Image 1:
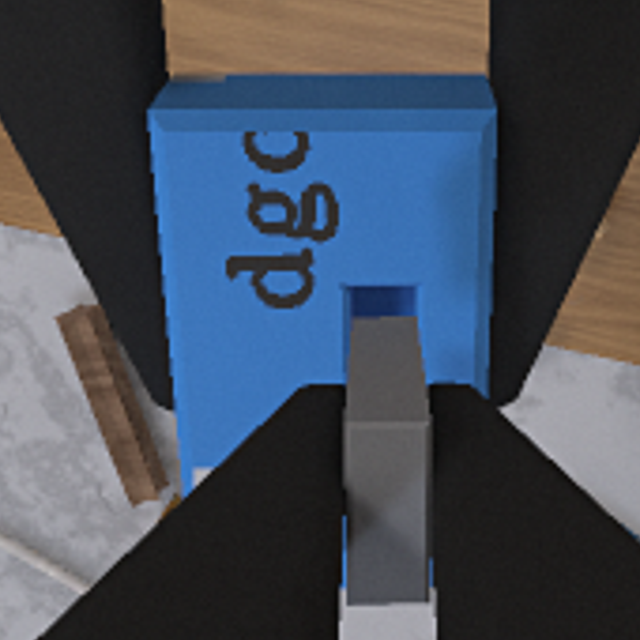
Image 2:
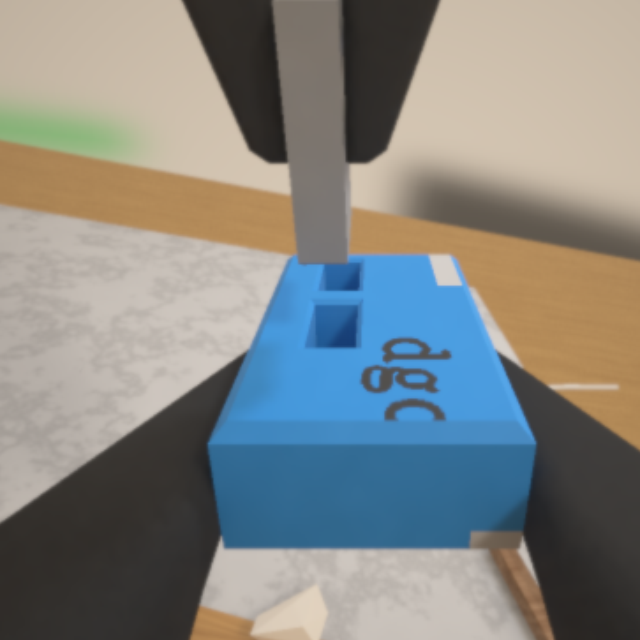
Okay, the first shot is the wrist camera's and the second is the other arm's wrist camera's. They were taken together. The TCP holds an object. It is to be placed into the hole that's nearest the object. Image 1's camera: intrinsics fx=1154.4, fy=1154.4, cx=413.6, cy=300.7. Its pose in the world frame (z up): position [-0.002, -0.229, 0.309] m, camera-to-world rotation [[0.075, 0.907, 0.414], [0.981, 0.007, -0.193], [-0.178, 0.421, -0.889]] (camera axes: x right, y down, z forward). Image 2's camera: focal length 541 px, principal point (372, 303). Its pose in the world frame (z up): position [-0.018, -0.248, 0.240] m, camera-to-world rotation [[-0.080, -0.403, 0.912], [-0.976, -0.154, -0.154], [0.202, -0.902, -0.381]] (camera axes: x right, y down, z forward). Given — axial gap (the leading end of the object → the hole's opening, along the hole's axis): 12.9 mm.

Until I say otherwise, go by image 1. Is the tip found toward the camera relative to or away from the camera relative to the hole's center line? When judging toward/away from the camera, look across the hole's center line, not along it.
toward

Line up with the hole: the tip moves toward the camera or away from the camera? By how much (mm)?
away, 3.2 mm

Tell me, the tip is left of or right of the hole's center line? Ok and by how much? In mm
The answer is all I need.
right, 0.2 mm

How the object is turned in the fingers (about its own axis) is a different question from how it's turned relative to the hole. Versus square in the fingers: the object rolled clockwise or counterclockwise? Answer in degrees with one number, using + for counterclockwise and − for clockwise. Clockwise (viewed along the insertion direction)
0

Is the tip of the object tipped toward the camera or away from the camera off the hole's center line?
away

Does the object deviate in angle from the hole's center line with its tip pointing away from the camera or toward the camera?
away
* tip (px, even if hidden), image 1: (384, 387)
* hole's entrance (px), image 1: (383, 354)
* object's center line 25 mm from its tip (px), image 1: (388, 503)
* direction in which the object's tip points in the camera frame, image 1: [-0.03, -0.25, 0.97]
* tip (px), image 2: (327, 239)
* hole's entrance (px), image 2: (333, 321)
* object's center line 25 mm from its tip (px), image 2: (313, 16)
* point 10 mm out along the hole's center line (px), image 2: (331, 253)
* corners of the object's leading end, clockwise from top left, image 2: (312, 218), (348, 218), (344, 264), (302, 264)
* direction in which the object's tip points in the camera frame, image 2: [0.01, 0.83, 0.56]
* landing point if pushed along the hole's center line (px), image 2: (330, 331)
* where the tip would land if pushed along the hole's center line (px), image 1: (384, 326)
